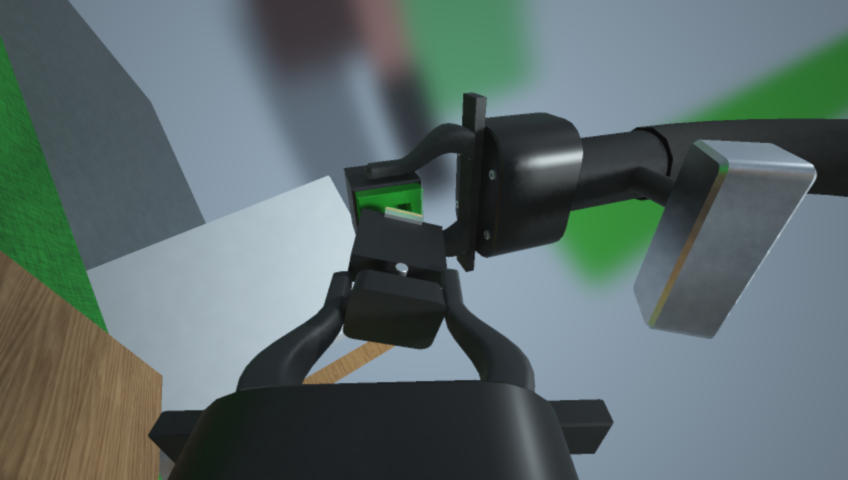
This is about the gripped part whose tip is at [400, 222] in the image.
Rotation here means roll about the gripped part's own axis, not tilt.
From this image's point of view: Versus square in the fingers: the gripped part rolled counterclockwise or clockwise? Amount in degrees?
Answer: clockwise, 16.2 degrees
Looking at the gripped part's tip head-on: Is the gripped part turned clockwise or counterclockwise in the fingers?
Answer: counterclockwise
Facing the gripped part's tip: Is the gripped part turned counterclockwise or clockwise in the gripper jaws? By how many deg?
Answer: counterclockwise, 16.2 degrees
